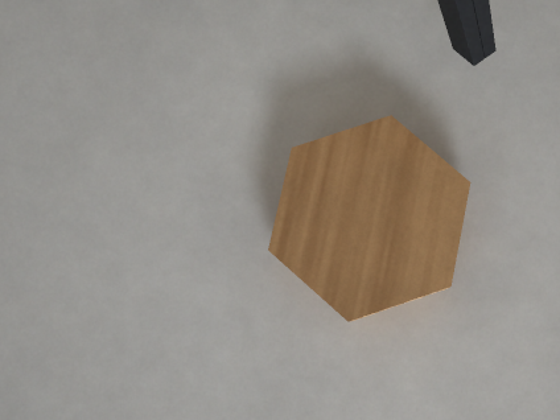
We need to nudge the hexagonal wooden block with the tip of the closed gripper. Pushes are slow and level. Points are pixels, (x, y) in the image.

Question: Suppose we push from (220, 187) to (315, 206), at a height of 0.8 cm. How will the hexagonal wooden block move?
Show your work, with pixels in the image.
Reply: In the image, it goes mostly right.
The center of mass is at (371, 219).
The push's line passes through the center of mass.
Pushing right, through the center of mass, slides it with almost no turn.
Answer: It slides along with almost no turn.
